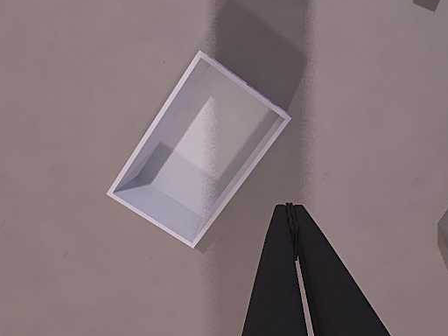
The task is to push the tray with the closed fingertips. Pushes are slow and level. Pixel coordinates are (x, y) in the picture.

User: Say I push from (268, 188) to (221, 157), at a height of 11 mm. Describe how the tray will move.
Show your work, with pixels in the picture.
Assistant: In the picture, it goes mostly left.
The center of mass is at (204, 148).
The push's line passes through the center of mass.
Pushing left, through the center of mass, slides it with almost no turn.
Answer: It slides along with almost no turn.
